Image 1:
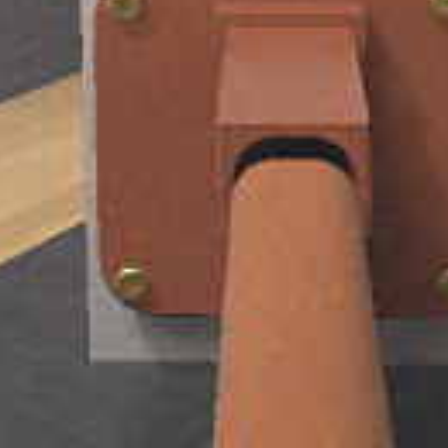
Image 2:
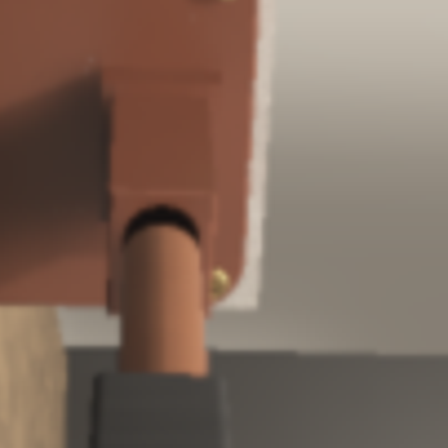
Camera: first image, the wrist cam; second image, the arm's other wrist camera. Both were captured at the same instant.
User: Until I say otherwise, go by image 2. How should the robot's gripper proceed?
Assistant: It's lined up and straight, so guide it straight in.
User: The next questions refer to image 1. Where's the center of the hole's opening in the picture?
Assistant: (294, 180)
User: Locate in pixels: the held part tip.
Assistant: (294, 205)
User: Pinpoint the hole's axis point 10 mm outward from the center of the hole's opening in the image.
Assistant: (295, 213)
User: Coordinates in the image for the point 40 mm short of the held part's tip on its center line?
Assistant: (300, 383)
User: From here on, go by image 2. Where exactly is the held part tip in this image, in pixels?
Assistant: (160, 277)
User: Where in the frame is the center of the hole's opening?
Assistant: (160, 256)
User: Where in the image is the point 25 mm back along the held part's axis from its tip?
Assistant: (161, 358)
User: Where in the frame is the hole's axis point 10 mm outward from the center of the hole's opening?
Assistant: (160, 285)
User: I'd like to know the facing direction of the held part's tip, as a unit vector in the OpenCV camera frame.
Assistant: [0.00, -0.47, 0.88]
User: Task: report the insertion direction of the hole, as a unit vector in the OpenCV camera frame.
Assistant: [0.00, -0.47, 0.88]
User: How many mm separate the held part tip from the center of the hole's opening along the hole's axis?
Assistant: 7.5 mm
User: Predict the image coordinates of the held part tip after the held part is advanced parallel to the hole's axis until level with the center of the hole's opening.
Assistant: (160, 256)
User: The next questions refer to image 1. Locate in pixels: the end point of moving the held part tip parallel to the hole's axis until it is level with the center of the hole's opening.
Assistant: (294, 180)
